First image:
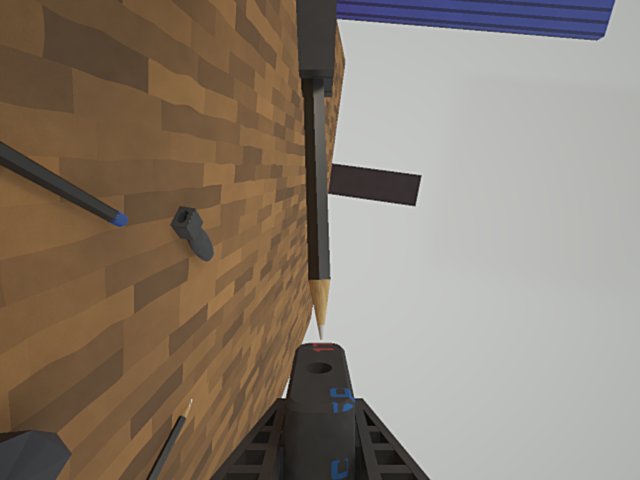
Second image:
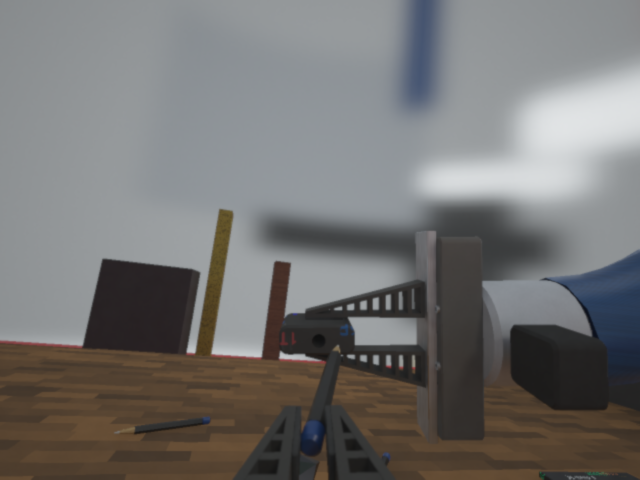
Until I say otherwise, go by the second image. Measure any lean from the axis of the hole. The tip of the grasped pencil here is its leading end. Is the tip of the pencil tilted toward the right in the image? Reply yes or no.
yes

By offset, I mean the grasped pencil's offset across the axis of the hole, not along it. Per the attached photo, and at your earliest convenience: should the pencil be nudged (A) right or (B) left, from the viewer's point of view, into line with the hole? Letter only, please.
B

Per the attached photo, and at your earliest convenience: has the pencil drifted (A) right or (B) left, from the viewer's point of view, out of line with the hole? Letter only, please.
A
